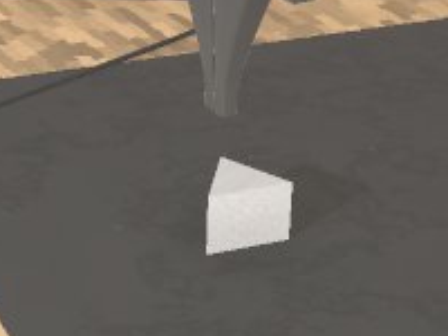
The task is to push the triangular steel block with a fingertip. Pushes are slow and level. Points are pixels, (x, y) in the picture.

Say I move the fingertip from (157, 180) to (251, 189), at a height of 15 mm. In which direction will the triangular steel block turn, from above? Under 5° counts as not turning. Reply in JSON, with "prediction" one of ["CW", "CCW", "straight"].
{"prediction": "CW"}
